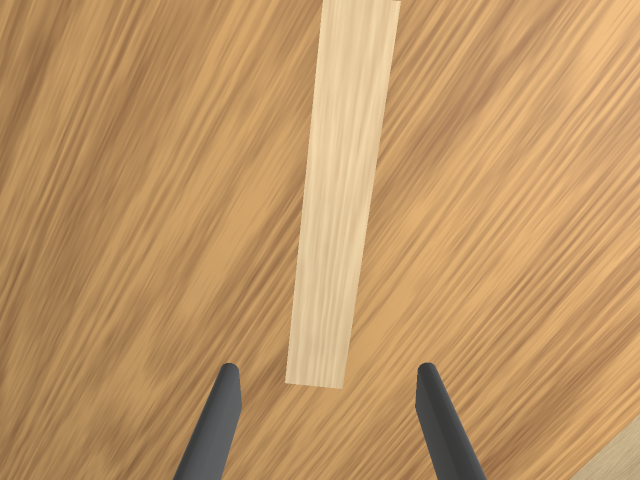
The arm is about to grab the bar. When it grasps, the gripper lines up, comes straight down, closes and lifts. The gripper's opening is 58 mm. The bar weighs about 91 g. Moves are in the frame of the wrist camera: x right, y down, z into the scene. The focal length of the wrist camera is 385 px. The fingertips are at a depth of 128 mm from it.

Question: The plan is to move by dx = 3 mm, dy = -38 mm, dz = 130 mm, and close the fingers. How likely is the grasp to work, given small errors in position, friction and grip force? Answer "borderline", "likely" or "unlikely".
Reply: borderline
